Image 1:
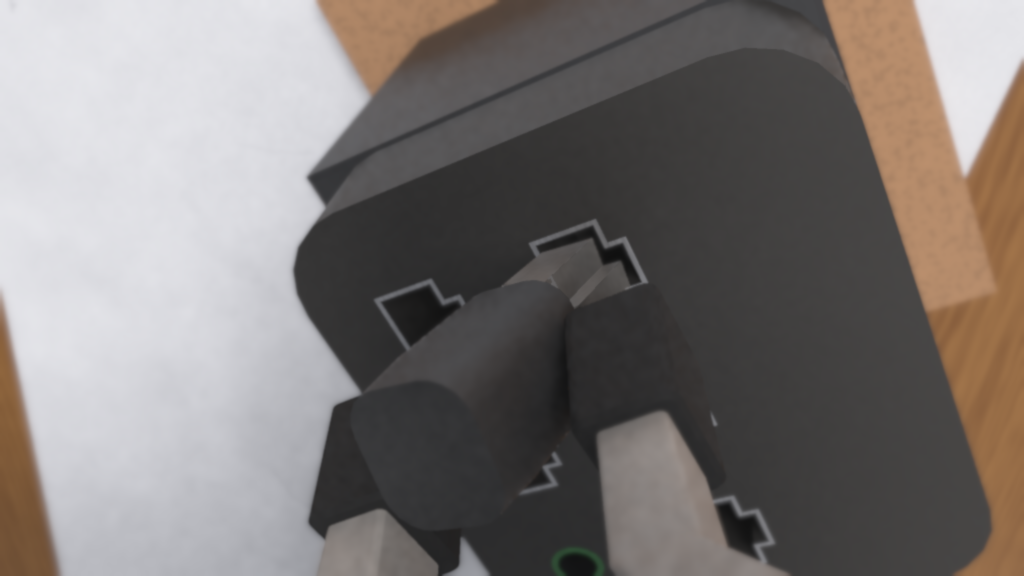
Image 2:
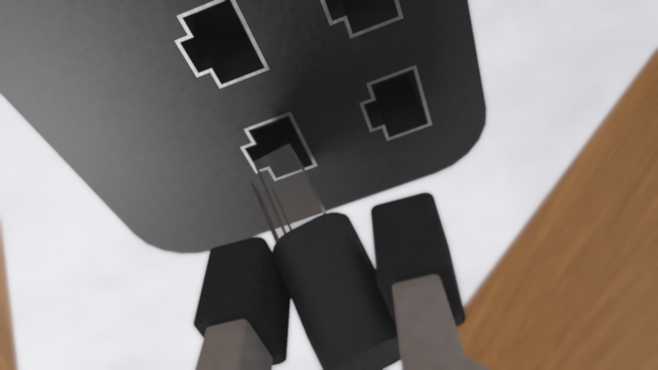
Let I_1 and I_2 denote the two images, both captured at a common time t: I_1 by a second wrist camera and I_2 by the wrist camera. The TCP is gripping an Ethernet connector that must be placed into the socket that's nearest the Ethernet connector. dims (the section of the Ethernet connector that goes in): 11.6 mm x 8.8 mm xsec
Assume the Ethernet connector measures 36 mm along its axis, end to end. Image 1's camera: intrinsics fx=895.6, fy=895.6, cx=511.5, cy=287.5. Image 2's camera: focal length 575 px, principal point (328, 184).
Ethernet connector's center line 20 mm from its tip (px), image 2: (327, 266)
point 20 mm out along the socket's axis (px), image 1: (566, 384)
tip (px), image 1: (585, 292)
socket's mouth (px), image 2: (282, 148)
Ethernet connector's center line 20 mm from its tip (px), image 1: (510, 370)

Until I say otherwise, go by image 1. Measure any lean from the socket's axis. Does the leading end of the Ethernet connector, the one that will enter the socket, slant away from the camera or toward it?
away

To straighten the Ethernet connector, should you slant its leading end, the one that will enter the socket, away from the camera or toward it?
toward

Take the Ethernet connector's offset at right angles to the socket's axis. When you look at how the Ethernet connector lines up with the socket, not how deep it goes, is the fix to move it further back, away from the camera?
Yes

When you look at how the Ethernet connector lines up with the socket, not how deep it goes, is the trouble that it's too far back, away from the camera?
No
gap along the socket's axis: 4.4 mm
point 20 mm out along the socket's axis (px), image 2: (294, 233)

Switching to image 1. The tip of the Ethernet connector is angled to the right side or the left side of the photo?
It is angled to the right side.

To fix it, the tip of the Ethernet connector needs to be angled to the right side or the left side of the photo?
It needs to be angled to the left side.
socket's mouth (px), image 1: (586, 278)
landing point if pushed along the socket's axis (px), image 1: (589, 271)
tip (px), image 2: (282, 169)

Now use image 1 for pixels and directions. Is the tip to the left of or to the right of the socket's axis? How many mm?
right, 0.2 mm
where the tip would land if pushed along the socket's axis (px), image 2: (279, 152)
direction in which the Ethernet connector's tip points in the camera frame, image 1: [0.42, -0.36, 0.83]

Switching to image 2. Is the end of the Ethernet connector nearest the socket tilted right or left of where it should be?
left

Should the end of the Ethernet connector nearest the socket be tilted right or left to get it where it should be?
right
